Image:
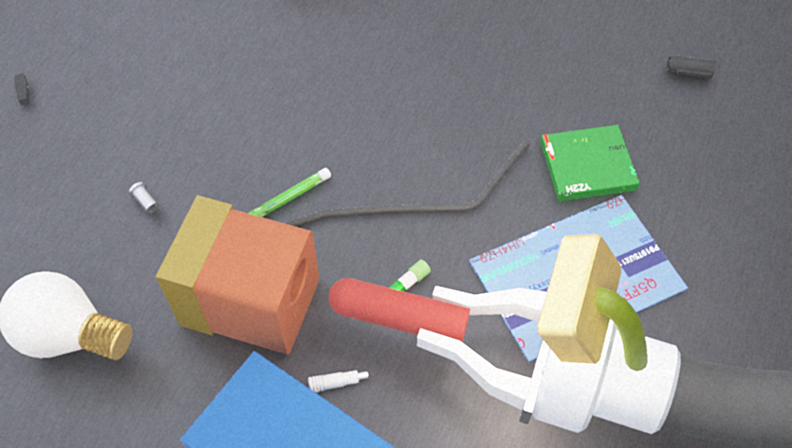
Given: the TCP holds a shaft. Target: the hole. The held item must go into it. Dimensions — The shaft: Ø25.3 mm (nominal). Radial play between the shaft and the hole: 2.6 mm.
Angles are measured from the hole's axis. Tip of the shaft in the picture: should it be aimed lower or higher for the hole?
higher

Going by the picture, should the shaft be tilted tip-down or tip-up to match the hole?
tip-up

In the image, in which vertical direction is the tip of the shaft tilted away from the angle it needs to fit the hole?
Down

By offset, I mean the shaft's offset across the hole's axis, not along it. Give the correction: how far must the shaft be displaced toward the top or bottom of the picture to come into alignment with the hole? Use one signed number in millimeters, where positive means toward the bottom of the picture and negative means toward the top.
-1.8 mm

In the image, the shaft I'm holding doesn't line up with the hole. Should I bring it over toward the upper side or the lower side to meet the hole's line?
upper
